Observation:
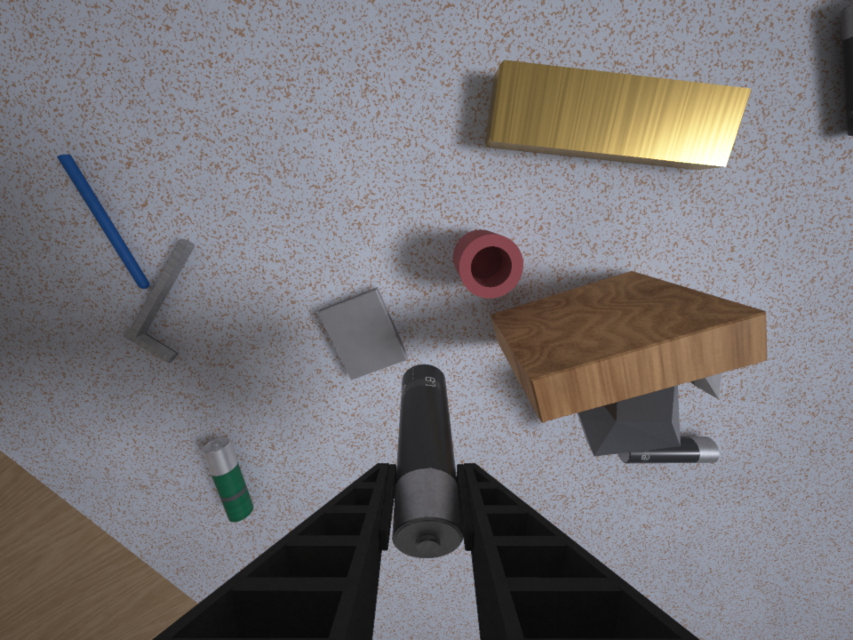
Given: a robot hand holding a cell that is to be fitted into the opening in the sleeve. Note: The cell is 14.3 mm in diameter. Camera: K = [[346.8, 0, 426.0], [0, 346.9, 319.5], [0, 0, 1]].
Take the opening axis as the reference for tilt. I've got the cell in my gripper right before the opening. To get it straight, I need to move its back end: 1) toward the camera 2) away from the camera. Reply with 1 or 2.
1
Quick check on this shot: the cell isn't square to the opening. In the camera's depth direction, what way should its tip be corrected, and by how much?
Away from the camera, 10.6°
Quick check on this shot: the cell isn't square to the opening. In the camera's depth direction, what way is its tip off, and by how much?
Toward the camera, 10.6°
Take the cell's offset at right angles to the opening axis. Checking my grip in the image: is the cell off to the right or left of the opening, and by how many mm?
Left, 36 mm
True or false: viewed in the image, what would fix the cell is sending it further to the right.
True
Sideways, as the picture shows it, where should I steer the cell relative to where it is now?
Further right
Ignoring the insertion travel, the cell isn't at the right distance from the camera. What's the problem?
It's too far from the camera.
